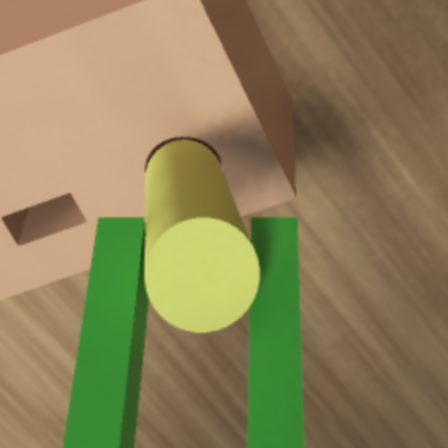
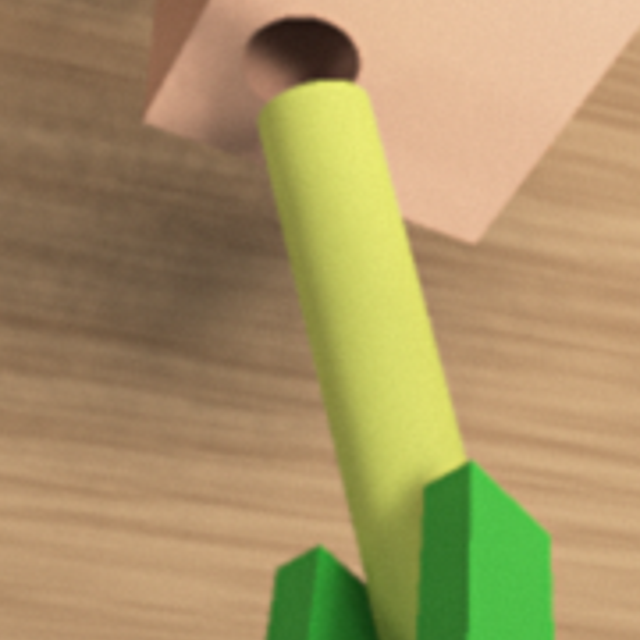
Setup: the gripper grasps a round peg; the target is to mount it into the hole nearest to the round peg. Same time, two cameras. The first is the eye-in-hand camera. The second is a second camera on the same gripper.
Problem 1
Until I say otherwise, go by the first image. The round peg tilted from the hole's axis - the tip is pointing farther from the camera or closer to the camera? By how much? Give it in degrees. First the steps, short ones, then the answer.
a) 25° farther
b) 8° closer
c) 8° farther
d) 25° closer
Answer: If it were straight, the round peg would be seen about 34° from end-on
It's seen about 9° from end-on
Its tail end leans 34 - 9 = 25° closer to the camera, so its tip points farther from the camera
Answer: a

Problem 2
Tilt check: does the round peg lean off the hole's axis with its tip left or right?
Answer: Left

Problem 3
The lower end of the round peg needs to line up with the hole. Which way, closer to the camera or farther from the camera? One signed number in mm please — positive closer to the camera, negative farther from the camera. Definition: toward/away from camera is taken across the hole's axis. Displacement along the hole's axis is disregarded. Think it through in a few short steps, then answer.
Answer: The first image: tip at (184, 178), hole at (184, 169)
The second image: tip at (313, 111), hole at (301, 64)
Let g be the gap along the axis, d the offset away from the first image's camera, and s the offset to the right in the first image
s ≈ 0.1 mm
In the first image it looks 1.2 mm out along the axis: 0.56 g + 0.83 d = 1.2
In the second image it looks 4.7 mm out along the axis: 0.59 g - 0.67 d + 0.45 s = 4.7
Solving: g = 5.4 mm, d = -2.2 mm
Answer: -2.2
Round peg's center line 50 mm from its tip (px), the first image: (197, 249)
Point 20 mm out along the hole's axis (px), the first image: (175, 251)
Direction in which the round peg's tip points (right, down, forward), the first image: [-0.09, 0.00, 1.00]
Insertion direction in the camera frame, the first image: [0.00, -0.43, 0.90]
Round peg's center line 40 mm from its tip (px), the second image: (410, 495)
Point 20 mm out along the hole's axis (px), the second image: (302, 194)
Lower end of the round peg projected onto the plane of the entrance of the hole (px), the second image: (312, 78)
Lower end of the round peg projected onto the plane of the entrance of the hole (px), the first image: (186, 157)

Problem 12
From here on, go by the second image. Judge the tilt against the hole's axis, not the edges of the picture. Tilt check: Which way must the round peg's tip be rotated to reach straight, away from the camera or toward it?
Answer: The tip must be rotated 23° away from the camera.
